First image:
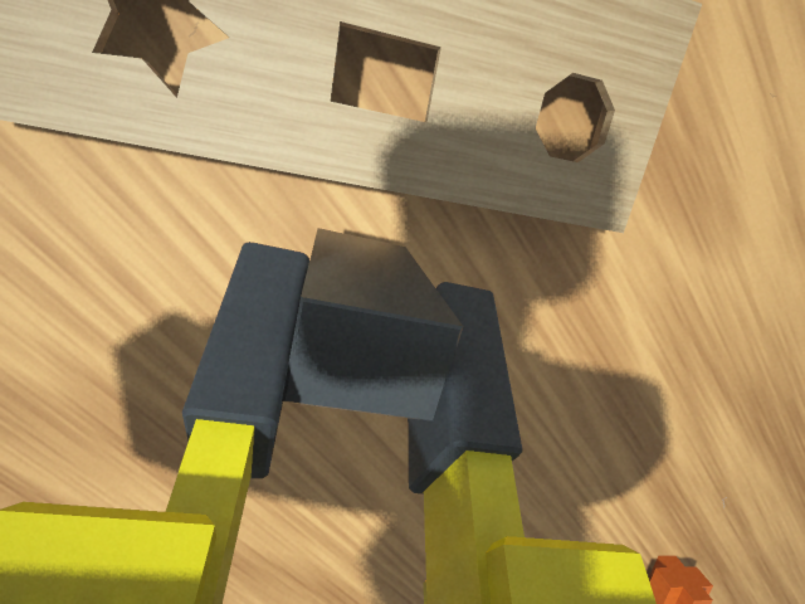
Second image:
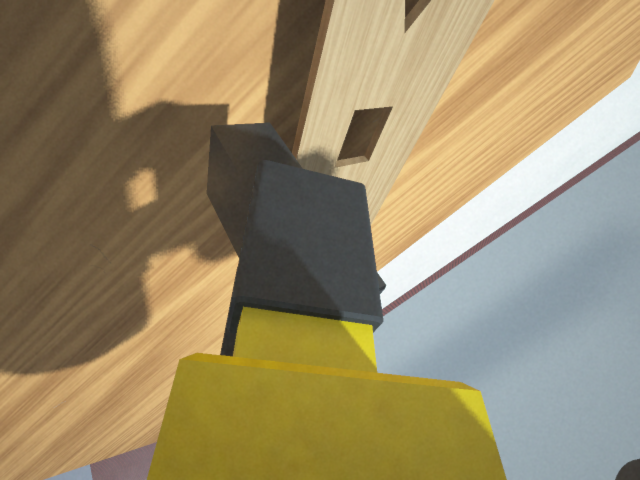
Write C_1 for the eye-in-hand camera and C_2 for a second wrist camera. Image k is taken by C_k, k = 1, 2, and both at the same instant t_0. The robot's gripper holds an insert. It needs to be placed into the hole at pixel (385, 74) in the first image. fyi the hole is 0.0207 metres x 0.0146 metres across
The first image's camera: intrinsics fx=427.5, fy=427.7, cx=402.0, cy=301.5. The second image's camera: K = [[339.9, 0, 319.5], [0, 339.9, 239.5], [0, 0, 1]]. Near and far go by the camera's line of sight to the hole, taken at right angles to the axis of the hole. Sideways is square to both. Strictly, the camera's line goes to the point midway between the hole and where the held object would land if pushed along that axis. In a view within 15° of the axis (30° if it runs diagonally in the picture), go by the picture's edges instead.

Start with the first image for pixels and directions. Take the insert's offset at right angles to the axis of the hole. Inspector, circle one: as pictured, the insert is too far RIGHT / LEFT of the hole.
Left

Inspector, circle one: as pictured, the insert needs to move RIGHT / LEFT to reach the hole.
Right

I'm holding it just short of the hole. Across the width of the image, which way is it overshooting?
To the left.

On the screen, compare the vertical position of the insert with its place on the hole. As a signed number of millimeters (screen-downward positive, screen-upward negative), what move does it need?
-40.4 mm

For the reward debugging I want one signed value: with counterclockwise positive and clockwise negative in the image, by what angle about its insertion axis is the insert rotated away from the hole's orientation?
-3°
